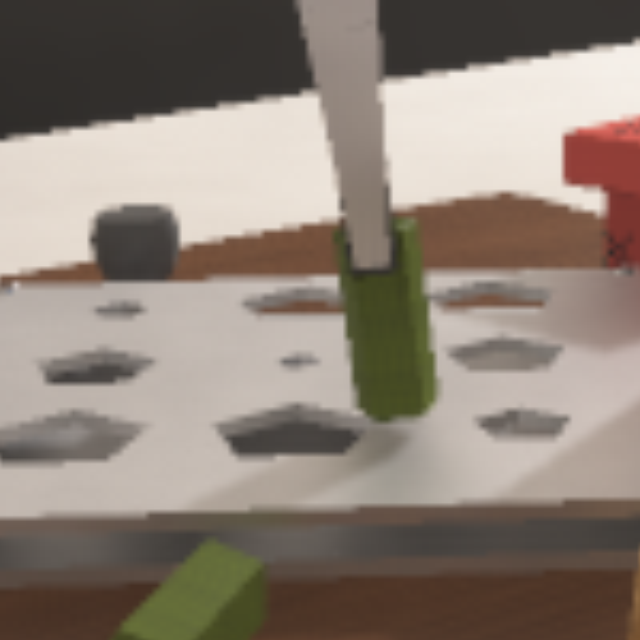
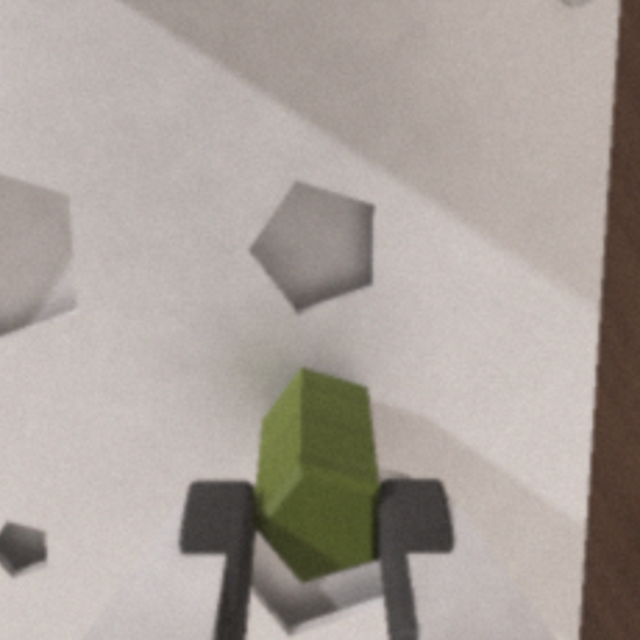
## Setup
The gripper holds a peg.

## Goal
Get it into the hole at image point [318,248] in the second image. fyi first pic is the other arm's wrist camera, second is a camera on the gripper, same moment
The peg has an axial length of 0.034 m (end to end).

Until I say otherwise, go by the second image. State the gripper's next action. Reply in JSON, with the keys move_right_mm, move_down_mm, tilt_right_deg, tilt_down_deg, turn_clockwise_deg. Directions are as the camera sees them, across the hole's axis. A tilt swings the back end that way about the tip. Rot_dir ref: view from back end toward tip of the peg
{"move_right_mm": -0.2, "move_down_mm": -21.7, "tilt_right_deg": 3, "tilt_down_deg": -6, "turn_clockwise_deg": 0}
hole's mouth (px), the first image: (523, 424)
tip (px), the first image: (398, 411)
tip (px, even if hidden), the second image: (320, 417)
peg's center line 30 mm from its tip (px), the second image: (322, 514)
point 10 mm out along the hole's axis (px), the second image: (323, 260)
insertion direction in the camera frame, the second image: [-0.04, -0.33, 0.94]
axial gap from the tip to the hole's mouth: 3 mm
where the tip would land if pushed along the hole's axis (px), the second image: (319, 411)
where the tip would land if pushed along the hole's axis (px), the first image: (399, 427)
